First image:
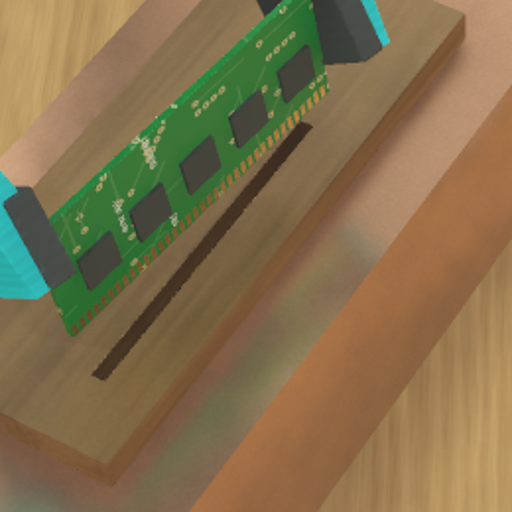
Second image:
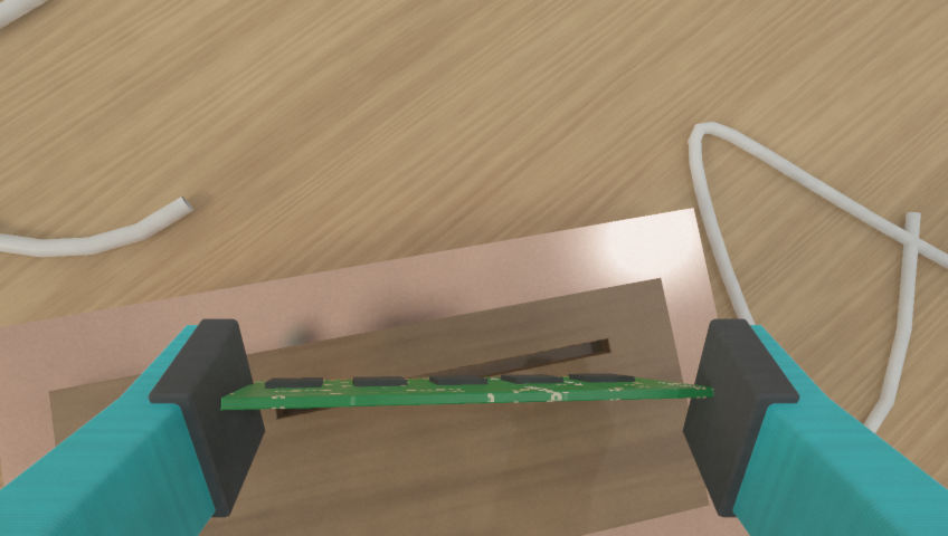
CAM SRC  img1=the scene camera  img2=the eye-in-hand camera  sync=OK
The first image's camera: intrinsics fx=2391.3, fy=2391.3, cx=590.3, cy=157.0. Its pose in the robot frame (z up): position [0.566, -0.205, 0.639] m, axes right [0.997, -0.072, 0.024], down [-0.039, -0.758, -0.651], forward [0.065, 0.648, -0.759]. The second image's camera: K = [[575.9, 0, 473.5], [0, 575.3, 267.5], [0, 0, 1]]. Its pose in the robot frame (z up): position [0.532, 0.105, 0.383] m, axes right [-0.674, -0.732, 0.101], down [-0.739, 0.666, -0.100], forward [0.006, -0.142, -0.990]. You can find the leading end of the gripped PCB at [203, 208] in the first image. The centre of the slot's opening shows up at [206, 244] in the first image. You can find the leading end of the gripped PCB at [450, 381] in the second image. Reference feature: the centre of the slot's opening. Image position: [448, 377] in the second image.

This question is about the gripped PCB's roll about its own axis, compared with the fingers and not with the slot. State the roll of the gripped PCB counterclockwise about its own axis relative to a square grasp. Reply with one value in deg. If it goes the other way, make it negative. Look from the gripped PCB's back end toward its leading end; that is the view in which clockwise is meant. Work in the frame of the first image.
0
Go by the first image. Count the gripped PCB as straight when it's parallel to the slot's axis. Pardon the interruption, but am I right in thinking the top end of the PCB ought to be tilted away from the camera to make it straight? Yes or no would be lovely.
Yes
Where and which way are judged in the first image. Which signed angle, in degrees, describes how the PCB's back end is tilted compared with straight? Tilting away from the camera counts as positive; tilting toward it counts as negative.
-6°
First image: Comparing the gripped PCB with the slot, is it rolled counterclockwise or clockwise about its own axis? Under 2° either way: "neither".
Clockwise
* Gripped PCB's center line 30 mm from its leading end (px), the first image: [177, 124]
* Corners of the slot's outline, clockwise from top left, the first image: [300, 120], [312, 125], [104, 380], [91, 374]
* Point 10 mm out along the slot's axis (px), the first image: [202, 213]
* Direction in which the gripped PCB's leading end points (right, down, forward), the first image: [0.03, 0.56, 0.83]
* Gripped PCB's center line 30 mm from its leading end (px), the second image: [485, 394]
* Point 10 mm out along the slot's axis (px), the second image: [451, 381]
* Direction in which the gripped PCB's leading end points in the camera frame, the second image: [-0.22, 0.12, 0.97]
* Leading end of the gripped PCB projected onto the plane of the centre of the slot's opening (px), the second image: [447, 376]
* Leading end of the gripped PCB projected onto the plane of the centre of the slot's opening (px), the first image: [208, 243]
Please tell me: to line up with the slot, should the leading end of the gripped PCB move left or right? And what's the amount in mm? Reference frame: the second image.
0 mm
